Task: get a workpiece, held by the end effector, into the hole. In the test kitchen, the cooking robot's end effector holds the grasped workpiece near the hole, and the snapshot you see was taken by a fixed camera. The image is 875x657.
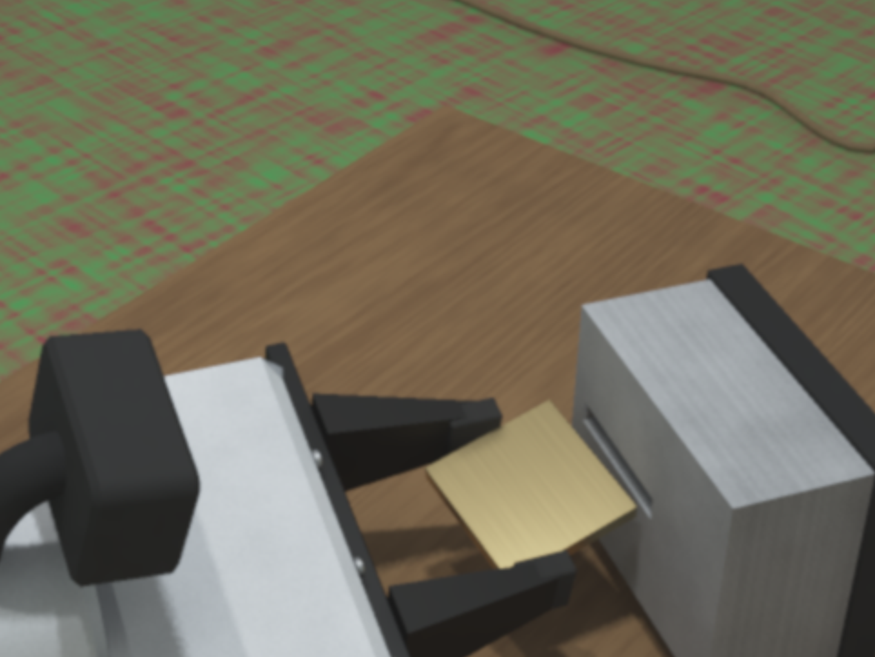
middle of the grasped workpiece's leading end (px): (592, 456)
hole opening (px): (616, 458)
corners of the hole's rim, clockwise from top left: (585, 404), (651, 499), (649, 514), (584, 419)
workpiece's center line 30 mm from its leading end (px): (496, 511)
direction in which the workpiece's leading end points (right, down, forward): [0.84, -0.45, 0.31]
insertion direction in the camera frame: [0.93, -0.18, 0.33]
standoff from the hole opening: 5.6 mm
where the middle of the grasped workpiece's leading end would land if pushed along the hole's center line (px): (611, 452)
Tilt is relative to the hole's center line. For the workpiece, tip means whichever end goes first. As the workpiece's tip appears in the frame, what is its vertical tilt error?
Tip tilted up
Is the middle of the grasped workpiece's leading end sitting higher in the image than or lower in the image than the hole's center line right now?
higher
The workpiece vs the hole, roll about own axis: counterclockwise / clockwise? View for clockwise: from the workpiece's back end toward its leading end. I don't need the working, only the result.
clockwise
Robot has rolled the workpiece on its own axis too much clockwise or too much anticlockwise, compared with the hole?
clockwise
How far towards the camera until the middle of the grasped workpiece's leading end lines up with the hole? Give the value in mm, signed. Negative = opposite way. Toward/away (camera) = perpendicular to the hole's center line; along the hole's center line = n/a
+2.3
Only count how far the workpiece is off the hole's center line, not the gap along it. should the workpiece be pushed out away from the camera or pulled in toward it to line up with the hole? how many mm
pulled in toward the camera, 2.3 mm
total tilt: 15.9°
